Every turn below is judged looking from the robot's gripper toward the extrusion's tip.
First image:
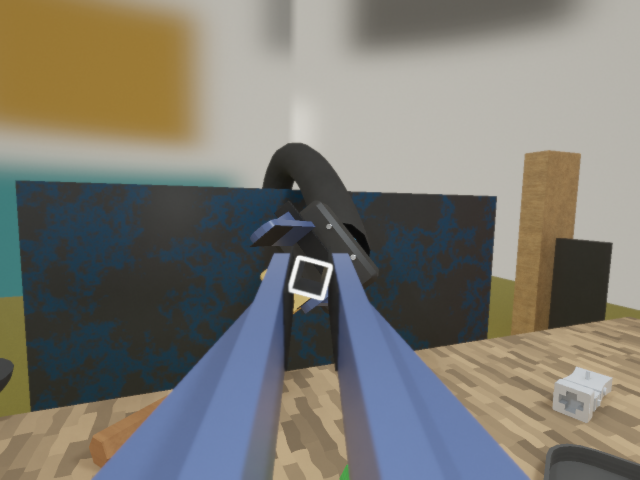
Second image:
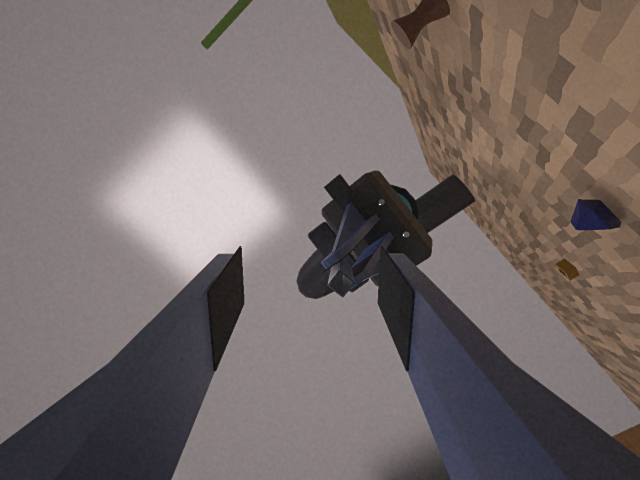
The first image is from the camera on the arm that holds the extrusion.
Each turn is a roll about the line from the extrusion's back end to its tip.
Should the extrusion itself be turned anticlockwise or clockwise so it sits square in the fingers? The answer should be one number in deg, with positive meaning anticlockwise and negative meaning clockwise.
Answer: +15.2
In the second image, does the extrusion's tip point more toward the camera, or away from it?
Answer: Toward
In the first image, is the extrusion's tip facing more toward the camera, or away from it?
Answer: Away
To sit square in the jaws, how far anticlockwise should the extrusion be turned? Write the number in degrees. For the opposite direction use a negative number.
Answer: +15.2
